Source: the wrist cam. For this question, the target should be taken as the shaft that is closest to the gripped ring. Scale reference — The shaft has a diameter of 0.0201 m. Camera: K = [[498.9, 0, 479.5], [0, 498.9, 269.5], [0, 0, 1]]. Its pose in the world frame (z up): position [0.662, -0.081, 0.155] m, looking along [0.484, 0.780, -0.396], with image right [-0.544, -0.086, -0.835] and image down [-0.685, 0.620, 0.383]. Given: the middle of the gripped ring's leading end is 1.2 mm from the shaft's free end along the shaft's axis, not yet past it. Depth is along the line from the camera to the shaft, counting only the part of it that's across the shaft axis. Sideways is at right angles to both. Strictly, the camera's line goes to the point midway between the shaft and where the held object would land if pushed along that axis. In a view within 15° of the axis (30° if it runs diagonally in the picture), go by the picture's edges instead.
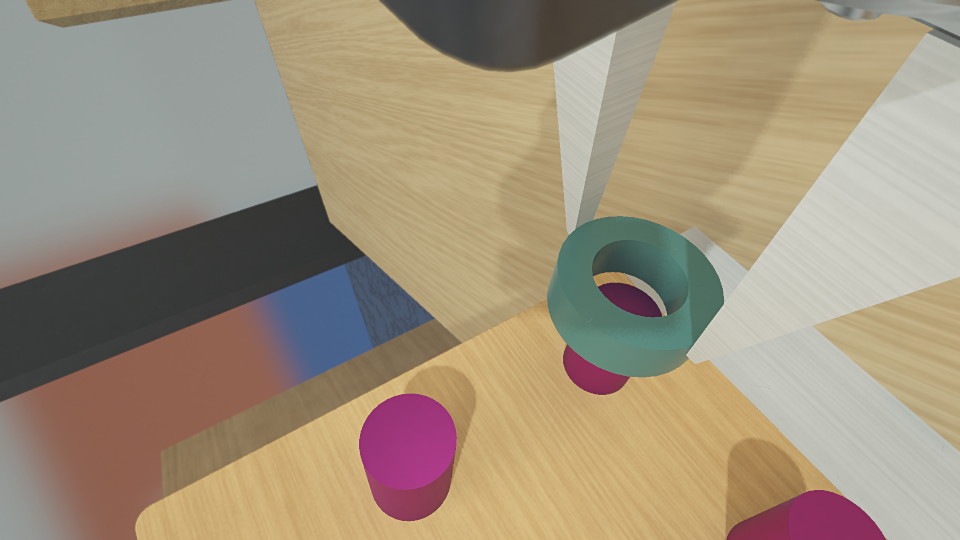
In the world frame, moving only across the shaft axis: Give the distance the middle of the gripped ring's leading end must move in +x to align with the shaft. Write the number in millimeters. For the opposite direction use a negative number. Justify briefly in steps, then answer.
Move right ≈ 1.1 mm, along [-0.91, 0.00, -0.41]
Move away from the camera ≈ -0.6 mm, along [0.41, 0.00, -0.91]
x: 1.1 × -0.91 + -0.6 × 0.41 = -1.2 mm
Final answer: -1.2
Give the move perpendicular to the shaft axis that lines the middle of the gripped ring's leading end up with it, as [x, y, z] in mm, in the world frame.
[-1.2, 0.0, 0.1]
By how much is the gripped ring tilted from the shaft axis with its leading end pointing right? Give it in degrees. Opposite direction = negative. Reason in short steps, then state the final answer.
Leading end at [622, 307]
10 mm back along its center line: [635, 284]
If it were straight, that would be at [635, 284]
The difference has a component of 0.2 px right
At about 4.32 px/mm, that's 0.2 / 4.32 = 0.0 mm
Its rear end leans asin(0.0 / 10) = 0° that way
Final answer: 0
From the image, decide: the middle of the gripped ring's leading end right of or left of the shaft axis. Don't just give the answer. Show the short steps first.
Leading end at [622, 307], shaft at [624, 313]
Gap along the axis ≈ 1.2 mm
Pushed straight on, it lands at [621, 310]
Its miss has a component of 4.3 px left
Scale that way ≈ 4.04 px/mm
Offset = 4.3 / 4.04 = 1.1 mm
Final answer: Left
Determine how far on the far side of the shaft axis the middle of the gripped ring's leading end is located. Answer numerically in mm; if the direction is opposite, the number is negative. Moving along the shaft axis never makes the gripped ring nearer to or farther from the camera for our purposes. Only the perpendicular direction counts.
+0.6
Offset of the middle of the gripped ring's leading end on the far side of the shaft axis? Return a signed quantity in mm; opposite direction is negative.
+0.6
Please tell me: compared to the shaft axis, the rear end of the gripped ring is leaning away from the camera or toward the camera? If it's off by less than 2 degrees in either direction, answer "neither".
neither
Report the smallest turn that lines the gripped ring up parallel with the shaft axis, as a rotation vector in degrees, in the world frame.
[0, 0, 0]
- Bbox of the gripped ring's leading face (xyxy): [546, 249, 699, 377]
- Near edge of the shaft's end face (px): [608, 341]
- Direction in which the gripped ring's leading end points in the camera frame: [-0.09, 0.62, 0.78]
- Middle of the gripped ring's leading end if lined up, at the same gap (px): [625, 311]
